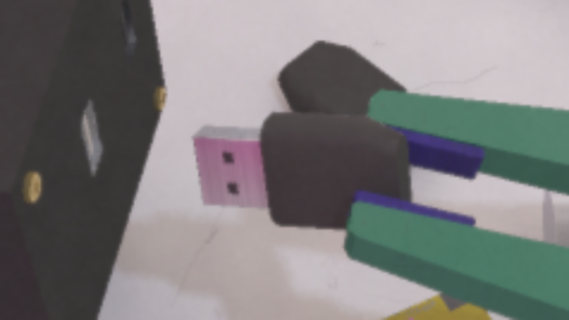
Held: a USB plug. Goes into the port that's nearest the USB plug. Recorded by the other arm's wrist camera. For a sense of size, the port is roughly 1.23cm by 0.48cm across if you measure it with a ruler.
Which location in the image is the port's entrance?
(91, 138)

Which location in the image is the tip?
(202, 165)

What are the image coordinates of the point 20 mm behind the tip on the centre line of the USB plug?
(320, 172)

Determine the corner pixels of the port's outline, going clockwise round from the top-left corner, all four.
(89, 101), (100, 150), (93, 173), (81, 124)

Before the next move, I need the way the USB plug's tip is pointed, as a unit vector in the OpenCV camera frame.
[-0.96, -0.10, 0.26]

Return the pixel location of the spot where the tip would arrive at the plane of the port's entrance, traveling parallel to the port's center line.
(88, 148)

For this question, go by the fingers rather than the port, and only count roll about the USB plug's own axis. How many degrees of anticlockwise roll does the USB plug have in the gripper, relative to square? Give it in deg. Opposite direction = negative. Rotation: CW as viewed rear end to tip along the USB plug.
-27

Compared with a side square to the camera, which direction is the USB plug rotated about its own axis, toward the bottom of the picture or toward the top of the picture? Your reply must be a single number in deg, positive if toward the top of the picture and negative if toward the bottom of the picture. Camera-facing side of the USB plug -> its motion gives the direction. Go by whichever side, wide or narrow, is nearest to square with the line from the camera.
-26

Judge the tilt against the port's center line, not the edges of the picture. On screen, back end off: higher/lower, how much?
Higher, 5°

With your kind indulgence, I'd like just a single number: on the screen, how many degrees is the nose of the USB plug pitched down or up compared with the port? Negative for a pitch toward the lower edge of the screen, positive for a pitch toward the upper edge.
-5°

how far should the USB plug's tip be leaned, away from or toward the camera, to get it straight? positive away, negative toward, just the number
-11°

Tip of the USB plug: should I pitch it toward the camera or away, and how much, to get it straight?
Toward, 11°

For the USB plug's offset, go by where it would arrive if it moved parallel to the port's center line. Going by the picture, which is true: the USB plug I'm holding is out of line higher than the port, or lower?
lower

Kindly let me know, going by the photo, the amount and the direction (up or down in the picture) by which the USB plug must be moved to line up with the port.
Up, 1.7 mm

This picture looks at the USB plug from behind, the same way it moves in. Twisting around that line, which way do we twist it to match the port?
Counterclockwise.

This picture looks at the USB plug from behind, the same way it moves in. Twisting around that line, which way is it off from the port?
Clockwise.
